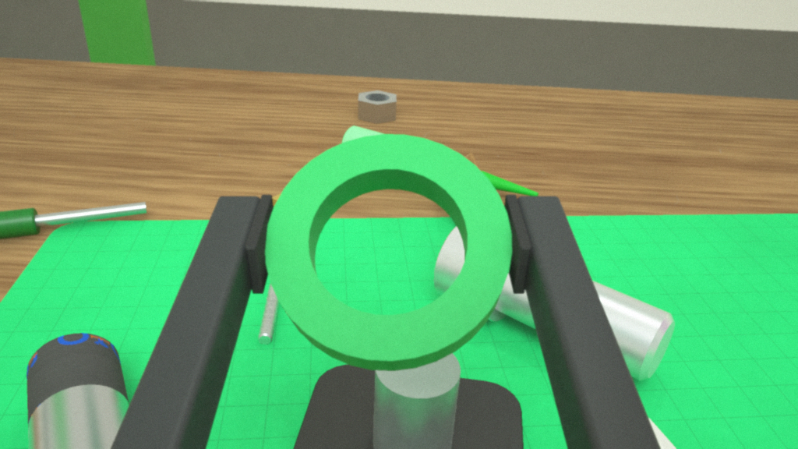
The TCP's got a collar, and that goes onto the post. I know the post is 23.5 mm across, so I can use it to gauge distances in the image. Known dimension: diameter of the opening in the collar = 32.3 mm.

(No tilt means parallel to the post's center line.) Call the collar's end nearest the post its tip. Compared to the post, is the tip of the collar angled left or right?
Right.
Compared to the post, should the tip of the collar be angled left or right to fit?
Left.
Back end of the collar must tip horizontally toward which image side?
Right
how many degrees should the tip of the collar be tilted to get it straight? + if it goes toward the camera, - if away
+35.0°
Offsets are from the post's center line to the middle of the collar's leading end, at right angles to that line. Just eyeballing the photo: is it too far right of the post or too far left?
It's too far left.
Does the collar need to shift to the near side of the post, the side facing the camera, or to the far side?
far
